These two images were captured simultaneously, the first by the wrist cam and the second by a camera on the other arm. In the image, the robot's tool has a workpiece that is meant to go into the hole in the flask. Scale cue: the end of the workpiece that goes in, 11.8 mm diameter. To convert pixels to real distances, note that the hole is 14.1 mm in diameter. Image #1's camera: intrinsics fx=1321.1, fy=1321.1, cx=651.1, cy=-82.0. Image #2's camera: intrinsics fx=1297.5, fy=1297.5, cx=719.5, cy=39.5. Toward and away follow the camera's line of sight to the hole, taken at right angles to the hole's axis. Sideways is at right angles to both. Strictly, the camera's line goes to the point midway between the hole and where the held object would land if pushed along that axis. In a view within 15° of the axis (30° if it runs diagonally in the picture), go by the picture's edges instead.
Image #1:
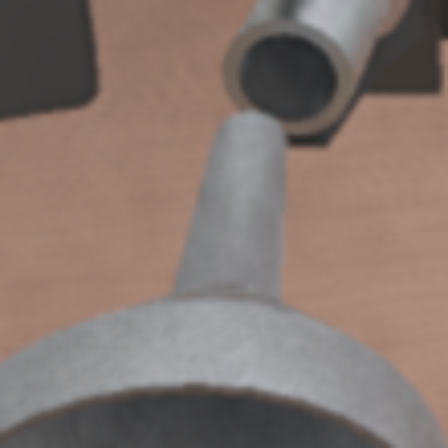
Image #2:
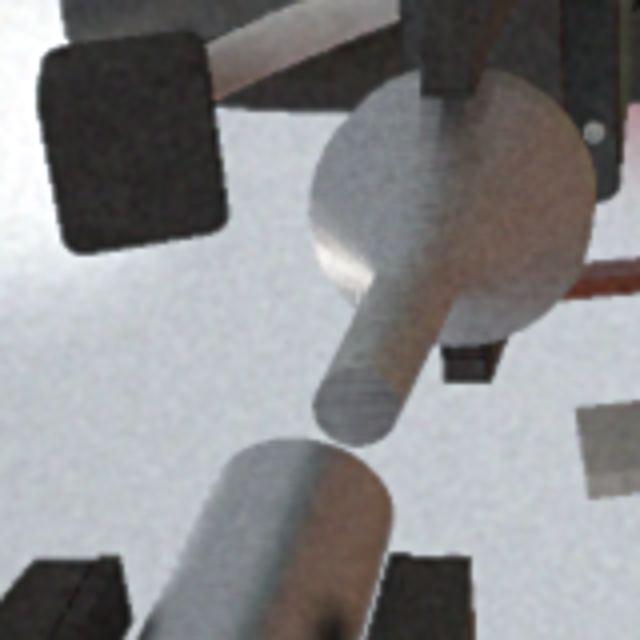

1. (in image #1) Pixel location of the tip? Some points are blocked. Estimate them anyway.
x=249, y=143
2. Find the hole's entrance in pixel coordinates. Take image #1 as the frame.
x=287, y=78
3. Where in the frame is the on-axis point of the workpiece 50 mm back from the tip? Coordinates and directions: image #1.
x=211, y=397
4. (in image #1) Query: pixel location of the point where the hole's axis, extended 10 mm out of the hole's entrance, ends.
x=269, y=113
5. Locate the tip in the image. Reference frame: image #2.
x=356, y=407
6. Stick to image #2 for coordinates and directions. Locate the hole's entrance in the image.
x=301, y=512
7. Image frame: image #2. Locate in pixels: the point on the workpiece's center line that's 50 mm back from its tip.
x=434, y=250
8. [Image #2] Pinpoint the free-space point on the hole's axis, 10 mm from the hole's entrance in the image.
x=327, y=445
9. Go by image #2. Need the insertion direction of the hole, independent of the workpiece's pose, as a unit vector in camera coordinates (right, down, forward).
[0.03, 0.38, -0.93]
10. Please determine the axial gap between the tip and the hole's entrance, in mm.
14.2 mm
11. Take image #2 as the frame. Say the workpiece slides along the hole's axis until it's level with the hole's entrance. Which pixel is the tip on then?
x=323, y=498
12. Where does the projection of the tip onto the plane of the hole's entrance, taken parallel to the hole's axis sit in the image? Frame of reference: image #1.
x=277, y=92
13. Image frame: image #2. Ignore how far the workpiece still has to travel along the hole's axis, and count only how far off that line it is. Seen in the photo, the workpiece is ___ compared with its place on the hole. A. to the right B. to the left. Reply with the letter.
A
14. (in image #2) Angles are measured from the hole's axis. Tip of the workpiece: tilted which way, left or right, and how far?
3° to the left
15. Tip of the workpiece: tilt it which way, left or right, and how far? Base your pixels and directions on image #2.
3° to the right
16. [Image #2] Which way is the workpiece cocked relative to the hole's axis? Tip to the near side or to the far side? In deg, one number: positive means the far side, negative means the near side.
-11
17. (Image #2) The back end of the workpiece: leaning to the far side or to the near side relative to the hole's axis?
far side
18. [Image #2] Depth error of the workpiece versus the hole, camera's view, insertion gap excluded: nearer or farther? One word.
nearer
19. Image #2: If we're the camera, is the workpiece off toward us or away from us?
toward us
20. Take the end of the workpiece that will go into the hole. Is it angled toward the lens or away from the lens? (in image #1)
Away from the lens
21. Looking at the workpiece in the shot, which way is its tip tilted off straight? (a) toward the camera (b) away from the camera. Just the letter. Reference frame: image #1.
b
